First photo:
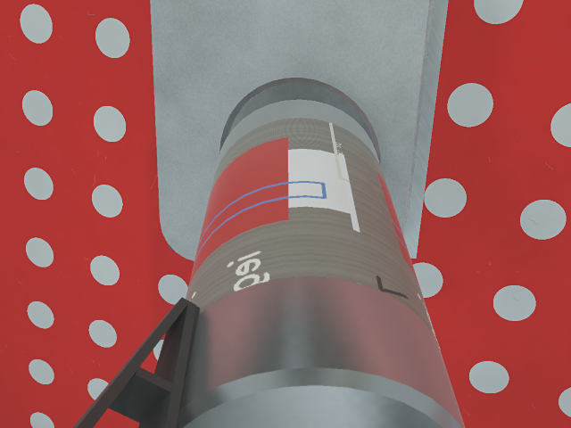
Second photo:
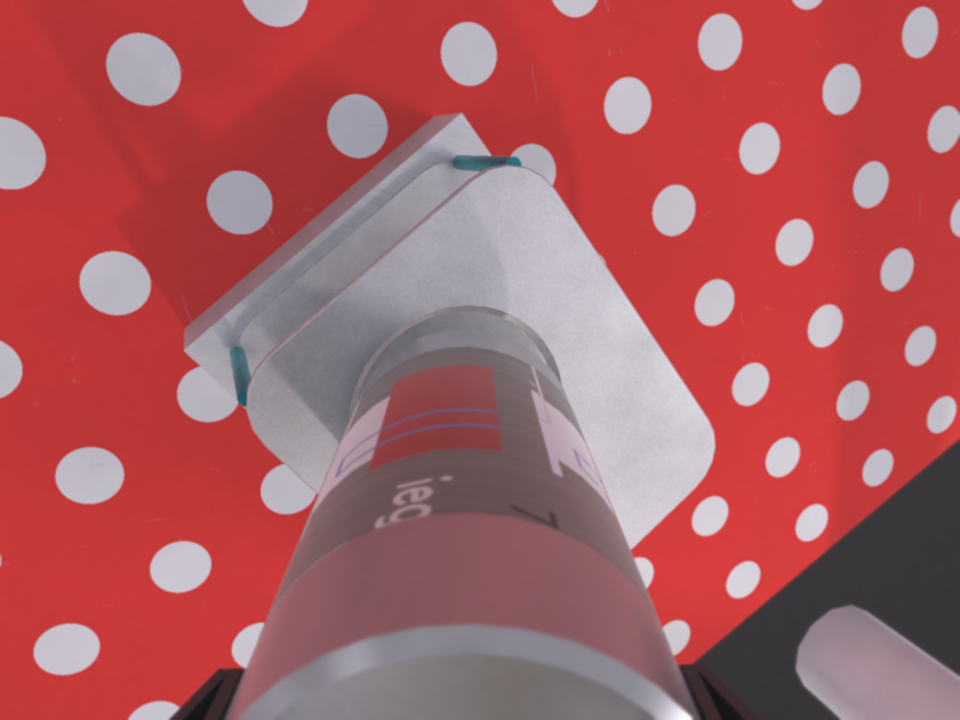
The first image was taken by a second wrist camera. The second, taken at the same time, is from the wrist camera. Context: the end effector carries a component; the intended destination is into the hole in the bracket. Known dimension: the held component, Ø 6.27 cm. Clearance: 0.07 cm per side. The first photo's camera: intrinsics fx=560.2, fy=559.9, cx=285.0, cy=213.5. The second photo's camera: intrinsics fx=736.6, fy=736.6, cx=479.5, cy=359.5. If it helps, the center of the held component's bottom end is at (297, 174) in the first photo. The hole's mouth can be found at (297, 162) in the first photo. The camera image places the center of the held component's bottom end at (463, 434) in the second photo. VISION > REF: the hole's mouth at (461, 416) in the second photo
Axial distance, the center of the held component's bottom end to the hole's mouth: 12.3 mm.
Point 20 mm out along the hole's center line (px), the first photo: (284, 174)
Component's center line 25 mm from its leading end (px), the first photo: (298, 207)
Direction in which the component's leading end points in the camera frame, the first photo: [0.00, -0.52, 0.85]
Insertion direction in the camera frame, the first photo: [0.26, -0.32, 0.91]
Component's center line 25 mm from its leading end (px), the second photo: (463, 472)
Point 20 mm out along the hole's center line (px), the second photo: (485, 440)
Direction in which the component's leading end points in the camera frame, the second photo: [-0.02, -0.28, 0.96]
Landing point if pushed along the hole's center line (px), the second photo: (450, 420)
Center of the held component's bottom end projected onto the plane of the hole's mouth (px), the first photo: (304, 166)
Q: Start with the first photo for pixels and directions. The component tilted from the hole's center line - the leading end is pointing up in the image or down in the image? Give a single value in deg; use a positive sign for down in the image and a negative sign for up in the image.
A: -12.1
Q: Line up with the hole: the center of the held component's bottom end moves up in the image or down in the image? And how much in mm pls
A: 1.8 mm up
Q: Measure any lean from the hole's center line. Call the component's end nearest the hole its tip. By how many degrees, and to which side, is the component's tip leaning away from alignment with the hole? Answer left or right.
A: 14.8 degrees, left
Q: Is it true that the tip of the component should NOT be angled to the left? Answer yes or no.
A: yes
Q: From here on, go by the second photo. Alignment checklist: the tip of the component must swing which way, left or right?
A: left
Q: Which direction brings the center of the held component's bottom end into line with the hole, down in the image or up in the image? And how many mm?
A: 0.7 mm up
